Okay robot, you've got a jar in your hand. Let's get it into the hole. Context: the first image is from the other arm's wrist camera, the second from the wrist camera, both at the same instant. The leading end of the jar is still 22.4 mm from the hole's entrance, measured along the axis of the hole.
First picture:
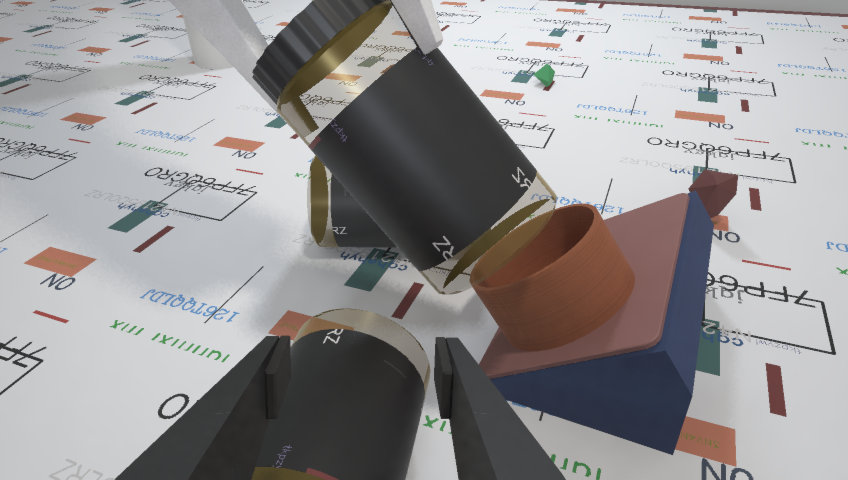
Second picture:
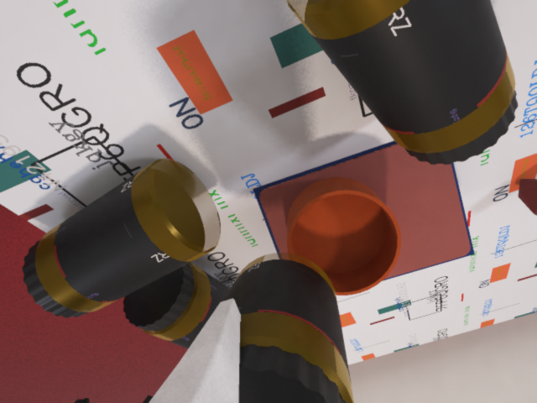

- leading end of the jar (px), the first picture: (497, 245)
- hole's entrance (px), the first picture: (531, 245)
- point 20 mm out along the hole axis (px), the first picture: (509, 209)
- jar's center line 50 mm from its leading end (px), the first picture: (412, 145)
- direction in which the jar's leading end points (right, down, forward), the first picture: [0.65, 0.74, 0.17]
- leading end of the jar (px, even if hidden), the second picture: (283, 302)
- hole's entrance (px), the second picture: (343, 245)
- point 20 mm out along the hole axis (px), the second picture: (349, 259)
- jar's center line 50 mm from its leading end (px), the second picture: (274, 352)
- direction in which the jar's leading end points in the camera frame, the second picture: [0.11, -0.15, 0.98]
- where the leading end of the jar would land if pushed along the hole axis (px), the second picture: (283, 283)
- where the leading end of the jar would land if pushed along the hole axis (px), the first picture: (526, 291)
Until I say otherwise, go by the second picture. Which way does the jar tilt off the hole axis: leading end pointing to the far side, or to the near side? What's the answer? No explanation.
far side
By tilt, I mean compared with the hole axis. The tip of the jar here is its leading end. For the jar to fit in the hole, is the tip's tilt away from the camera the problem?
Yes
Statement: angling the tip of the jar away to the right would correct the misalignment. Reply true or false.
false
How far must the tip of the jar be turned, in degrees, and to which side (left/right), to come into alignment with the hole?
3 degrees, left
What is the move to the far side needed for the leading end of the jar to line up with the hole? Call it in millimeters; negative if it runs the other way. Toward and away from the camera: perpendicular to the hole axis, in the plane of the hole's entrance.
-19.1
